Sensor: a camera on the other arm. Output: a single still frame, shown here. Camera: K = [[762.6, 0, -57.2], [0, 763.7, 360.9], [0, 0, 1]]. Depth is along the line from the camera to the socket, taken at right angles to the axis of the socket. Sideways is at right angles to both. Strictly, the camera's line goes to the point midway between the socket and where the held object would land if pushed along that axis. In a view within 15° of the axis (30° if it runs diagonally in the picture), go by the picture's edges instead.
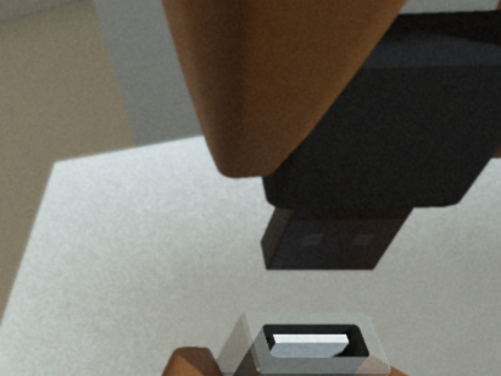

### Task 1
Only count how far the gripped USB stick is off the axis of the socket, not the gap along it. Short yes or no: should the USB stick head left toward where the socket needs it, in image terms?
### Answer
No
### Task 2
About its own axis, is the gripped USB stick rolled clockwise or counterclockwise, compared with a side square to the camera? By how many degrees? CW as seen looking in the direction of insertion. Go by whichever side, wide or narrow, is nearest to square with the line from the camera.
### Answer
Counterclockwise, 30°
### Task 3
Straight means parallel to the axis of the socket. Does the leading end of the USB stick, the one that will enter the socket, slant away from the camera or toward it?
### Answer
away
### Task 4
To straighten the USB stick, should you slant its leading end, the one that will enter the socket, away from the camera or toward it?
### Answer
toward
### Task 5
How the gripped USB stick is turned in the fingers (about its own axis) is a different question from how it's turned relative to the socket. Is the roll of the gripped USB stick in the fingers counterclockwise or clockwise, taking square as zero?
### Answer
Clockwise
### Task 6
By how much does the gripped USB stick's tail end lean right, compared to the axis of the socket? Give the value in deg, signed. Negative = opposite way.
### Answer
-2
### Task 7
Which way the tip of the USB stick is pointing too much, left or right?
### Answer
It points too much to the right.
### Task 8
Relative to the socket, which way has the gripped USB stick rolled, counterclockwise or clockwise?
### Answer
Clockwise
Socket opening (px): (315, 340)
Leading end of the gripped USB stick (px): (315, 256)
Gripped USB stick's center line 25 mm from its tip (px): (410, 79)
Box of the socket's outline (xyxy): [261, 324, 371, 357]
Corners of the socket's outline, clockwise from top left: (261, 324), (357, 324), (371, 357), (271, 357)
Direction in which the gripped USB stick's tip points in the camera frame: [0.08, 0.51, 0.86]
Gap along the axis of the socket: 12.8 mm
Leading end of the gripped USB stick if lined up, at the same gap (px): (362, 275)
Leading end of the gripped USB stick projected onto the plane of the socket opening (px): (273, 322)
